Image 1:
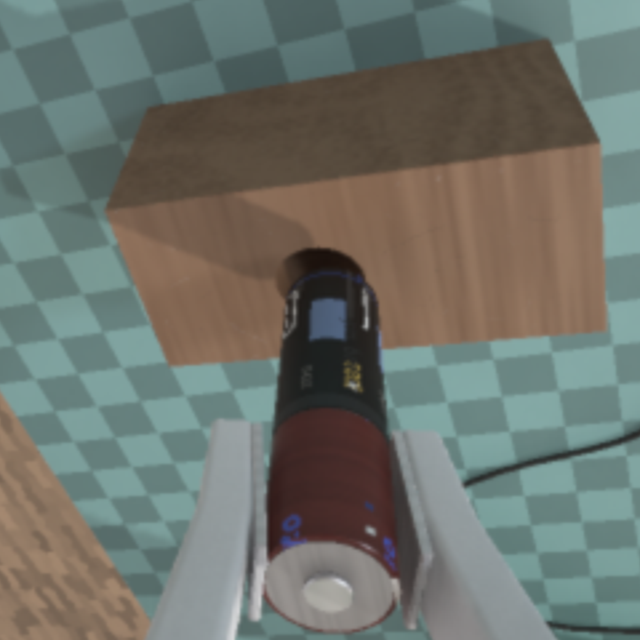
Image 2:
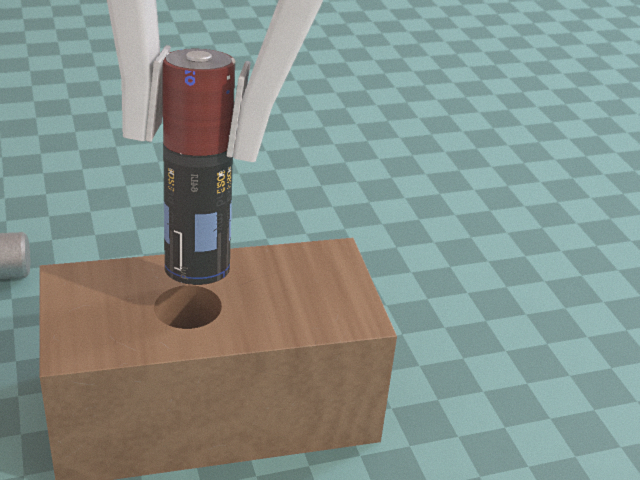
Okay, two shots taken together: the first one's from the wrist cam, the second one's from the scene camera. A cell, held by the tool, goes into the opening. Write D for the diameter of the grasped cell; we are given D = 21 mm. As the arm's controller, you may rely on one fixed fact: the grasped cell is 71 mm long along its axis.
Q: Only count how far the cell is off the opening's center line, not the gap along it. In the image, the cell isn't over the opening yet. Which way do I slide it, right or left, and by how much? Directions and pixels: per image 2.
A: Left, 3.2 mm

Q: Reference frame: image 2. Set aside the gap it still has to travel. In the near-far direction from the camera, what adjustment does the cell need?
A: Move it nearer the camera.

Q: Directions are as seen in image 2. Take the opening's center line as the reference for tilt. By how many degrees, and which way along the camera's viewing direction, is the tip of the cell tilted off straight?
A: 8° toward the camera

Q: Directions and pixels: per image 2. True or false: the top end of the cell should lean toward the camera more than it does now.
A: True

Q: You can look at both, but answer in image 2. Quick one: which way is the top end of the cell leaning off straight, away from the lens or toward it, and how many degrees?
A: Away from the lens, 8°
